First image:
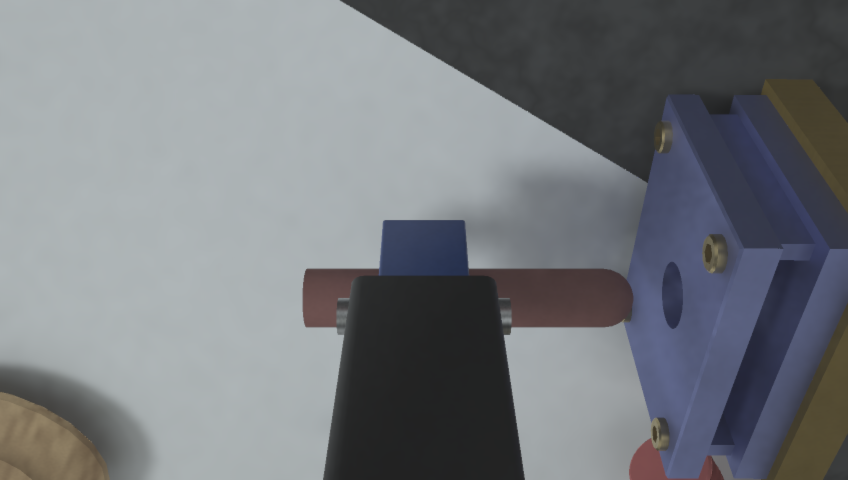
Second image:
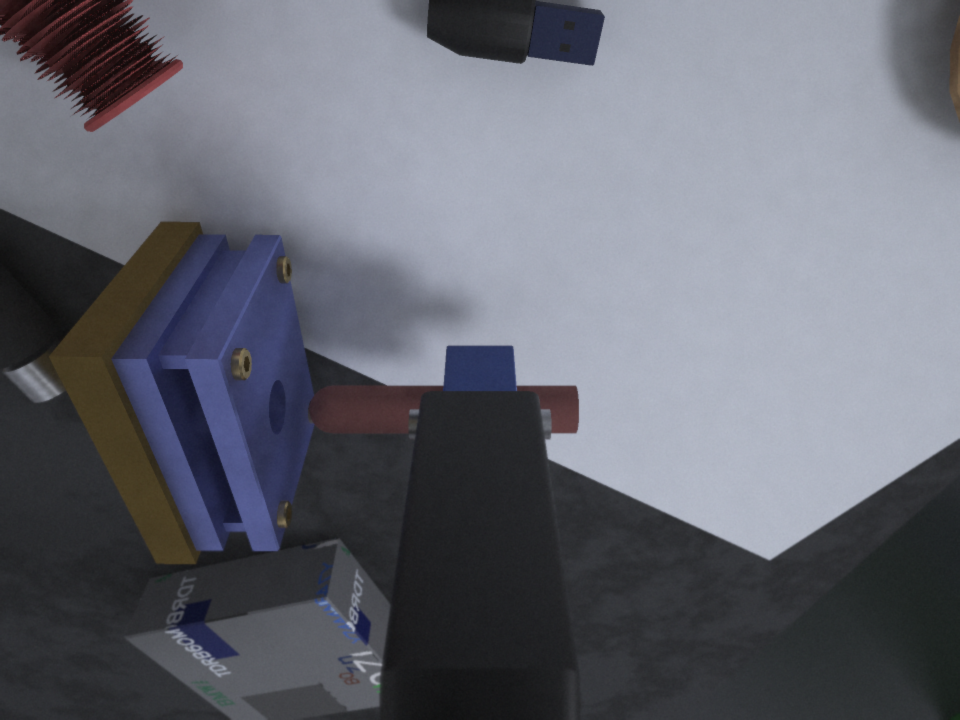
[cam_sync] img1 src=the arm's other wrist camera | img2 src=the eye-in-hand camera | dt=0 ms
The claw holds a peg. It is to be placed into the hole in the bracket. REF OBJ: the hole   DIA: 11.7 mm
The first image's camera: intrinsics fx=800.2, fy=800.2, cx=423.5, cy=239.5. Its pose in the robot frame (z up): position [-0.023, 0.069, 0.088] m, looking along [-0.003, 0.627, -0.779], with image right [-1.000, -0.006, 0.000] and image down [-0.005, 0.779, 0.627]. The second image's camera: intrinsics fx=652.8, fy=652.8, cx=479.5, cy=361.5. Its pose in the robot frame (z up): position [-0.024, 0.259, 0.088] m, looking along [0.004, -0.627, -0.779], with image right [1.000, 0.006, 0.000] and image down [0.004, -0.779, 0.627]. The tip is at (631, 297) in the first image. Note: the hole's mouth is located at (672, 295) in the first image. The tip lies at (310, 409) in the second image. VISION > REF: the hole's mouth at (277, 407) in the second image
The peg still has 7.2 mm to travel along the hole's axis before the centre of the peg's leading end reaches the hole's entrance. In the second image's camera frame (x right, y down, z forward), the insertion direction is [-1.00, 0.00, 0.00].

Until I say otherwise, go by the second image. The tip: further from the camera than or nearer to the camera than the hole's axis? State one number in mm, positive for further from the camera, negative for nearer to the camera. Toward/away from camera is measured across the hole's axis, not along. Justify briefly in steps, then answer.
The second image: tip at (310, 409), hole at (277, 407)
The first image: tip at (631, 297), hole at (672, 295)
Let g be the gap along the axis, d the offset away from the second image's camera, and s the offset downward in the second image
s ≈ 0.4 mm
In the second image it looks 6.7 mm out along the axis: 0.96 g + 0.29 d = 6.7
In the first image it looks 0.5 mm across the axis (down is positive): -1.0 d - 0.08 s = 0.5
Solving: g = 7.1 mm, d = -0.5 mm
Answer: -0.5
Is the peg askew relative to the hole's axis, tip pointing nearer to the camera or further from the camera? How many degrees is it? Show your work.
Tip at (310, 409)
50 mm back along its center line: (544, 409)
If it were straight, that would be at (544, 410)
The difference has a component of 0.1 px nearer to the camera
At about 0.48 px/mm, that's 0.1 / 0.48 = 0.2 mm
Its rear end leans asin(0.2 / 50) = 0° that way
Answer: 0 deg
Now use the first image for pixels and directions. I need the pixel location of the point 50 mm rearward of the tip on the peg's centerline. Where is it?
(344, 297)
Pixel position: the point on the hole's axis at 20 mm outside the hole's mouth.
(557, 294)
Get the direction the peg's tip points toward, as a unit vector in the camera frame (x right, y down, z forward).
[1.00, 0.00, 0.00]
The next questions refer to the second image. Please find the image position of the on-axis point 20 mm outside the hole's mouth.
(370, 407)
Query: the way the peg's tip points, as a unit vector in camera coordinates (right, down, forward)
[-1.00, 0.00, 0.00]
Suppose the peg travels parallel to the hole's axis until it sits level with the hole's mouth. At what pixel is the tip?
(276, 409)
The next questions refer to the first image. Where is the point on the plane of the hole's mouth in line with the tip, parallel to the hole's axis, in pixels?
(673, 298)
